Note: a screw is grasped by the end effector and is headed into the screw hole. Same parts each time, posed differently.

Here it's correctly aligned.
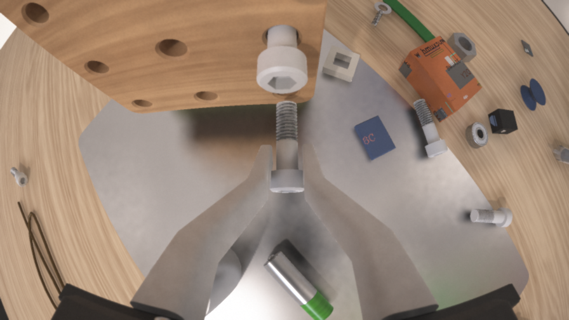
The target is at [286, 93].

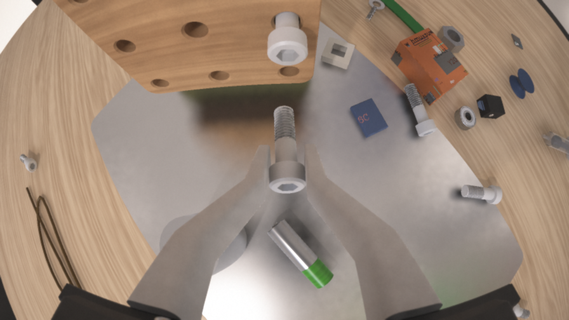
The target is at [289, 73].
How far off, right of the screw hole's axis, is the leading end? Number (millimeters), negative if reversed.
-3.3
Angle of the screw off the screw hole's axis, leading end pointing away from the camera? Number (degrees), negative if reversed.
17
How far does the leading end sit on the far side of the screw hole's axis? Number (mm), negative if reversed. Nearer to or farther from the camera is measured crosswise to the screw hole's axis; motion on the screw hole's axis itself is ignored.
-4.6
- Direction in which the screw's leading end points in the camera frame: [-0.05, -0.87, 0.49]

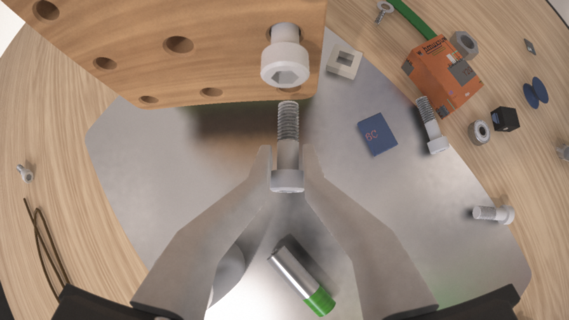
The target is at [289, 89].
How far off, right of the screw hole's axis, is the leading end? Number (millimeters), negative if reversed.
-0.8
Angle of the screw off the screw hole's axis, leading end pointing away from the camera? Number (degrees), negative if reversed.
0
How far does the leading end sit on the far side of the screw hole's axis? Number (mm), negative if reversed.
-1.9
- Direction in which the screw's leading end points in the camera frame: [0.01, -0.98, 0.21]

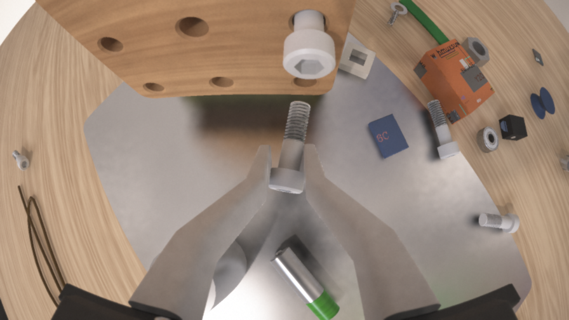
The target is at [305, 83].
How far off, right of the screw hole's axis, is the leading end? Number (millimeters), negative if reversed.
-2.0
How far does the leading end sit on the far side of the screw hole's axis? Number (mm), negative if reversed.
4.1
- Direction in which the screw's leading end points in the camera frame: [0.18, -0.96, 0.21]

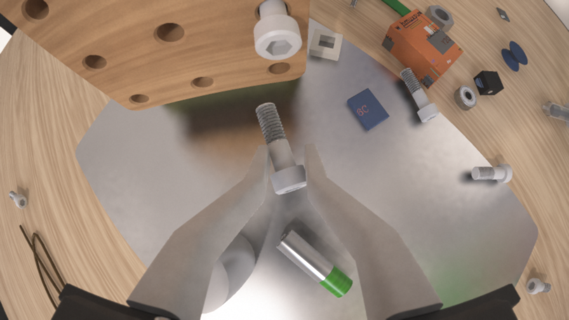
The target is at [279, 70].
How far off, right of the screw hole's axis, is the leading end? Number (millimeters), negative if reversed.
-9.5
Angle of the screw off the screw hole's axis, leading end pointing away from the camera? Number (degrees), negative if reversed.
0
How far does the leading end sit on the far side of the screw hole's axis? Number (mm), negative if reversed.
0.6
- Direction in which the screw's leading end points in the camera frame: [-0.32, -0.92, 0.21]

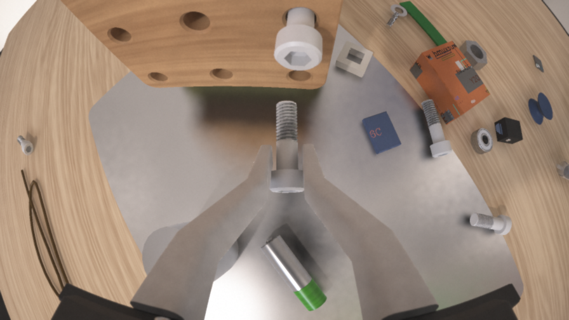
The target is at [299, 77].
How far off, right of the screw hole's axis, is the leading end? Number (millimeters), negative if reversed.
-5.3
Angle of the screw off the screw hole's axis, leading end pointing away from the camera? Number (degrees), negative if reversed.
0
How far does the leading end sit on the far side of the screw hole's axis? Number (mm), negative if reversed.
-0.2
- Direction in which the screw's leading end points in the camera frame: [-0.01, -0.98, 0.21]

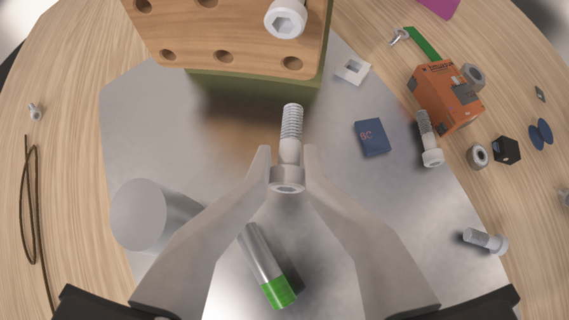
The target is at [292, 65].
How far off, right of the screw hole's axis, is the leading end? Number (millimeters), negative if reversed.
5.9
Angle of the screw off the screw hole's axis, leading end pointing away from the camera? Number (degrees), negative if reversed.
1
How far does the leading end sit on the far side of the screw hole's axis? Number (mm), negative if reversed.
1.7
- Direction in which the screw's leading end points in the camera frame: [0.08, -0.92, 0.37]

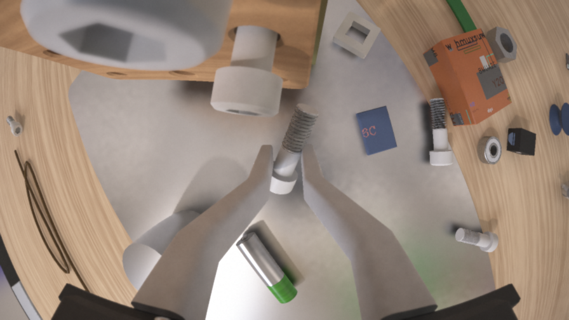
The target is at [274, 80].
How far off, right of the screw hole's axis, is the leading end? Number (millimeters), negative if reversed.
15.1
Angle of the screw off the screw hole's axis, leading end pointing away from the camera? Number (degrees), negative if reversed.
-27
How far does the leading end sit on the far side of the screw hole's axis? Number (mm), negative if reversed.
2.2
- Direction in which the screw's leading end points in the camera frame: [0.33, -0.80, -0.49]
